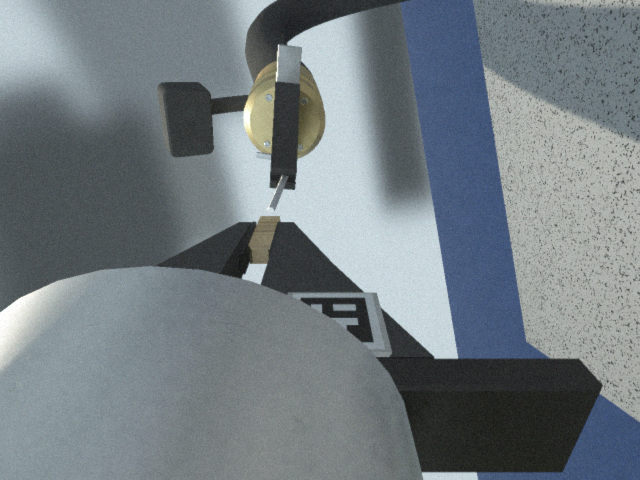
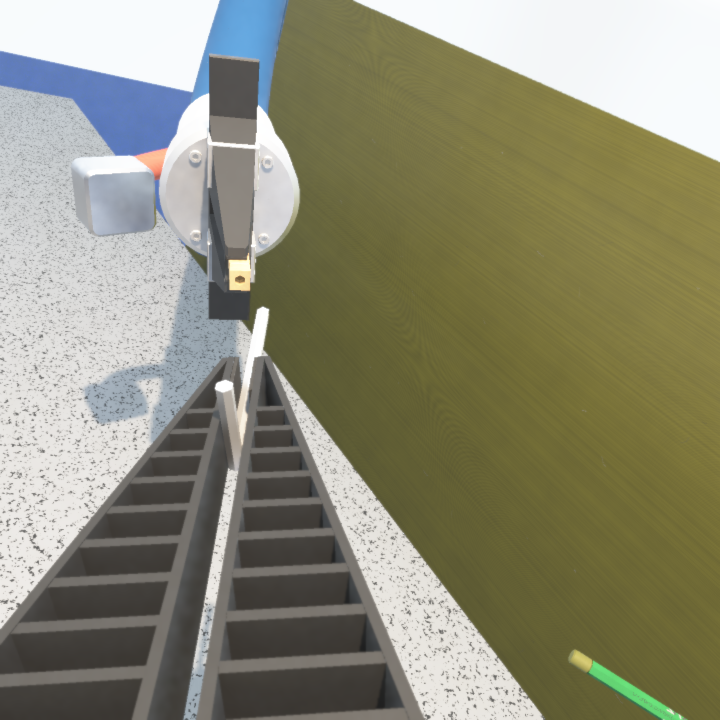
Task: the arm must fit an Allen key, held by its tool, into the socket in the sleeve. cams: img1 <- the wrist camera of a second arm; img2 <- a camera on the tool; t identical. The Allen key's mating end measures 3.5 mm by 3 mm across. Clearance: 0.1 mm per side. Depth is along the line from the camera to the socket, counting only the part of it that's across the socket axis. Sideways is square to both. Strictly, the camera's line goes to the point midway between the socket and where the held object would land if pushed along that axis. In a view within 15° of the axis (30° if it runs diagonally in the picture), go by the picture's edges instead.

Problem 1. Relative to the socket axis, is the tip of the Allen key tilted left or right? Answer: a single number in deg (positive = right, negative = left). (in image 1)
-2
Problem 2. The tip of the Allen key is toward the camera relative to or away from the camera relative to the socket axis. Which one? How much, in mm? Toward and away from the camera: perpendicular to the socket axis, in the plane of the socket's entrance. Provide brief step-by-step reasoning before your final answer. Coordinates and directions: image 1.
Image 1: tip at [270, 210], socket at [270, 224]
Image 2: tip at [263, 311], socket at [240, 280]
Let g be the gap along the axis, d the offset away from image 1's camera, and s the offset to the right in image 1
s ≈ -1.7 mm
In image 1 it looks 5.8 mm out along the axis: 0.41 g - 0.91 d - 0.01 s = 5.8
In image 2 it looks 5.7 mm across the axis (right is positive): 0.97 d + 0.26 s = 5.7
Solving: g = 28.2 mm, d = 6.3 mm
=> 6.3 mm away
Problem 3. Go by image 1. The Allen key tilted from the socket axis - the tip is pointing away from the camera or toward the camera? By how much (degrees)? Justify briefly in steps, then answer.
Tip at [270, 210]
30 mm back along its center line: [283, 180]
If it were straight, that would be at [278, 189]
The difference has a component of 10.4 px toward the camera
At about 1.9 px/mm, that's 10.4 / 1.9 = 5.5 mm
Its back end leans asin(5.5 / 30) = 11° that way, so its tip points away from the camera
=> 11 degrees away
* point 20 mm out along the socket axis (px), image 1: [276, 205]
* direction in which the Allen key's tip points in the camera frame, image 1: [-0.09, 0.57, -0.82]
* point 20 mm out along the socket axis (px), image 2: [242, 309]
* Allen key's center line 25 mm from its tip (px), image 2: [253, 366]
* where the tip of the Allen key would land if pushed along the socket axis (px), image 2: [257, 270]
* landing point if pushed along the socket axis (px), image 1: [261, 238]
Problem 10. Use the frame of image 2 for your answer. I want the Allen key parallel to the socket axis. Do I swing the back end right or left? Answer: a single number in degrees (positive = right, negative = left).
10
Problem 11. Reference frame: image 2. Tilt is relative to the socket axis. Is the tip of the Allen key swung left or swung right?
It's swung right.
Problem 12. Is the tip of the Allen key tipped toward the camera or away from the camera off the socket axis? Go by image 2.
toward
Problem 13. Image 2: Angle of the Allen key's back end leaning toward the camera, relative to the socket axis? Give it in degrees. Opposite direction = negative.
-4
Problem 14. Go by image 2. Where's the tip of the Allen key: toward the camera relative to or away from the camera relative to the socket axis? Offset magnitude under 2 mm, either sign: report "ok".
toward
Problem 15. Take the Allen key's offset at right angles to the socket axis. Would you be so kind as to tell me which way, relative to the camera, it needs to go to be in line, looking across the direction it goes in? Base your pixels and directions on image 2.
Away from the camera
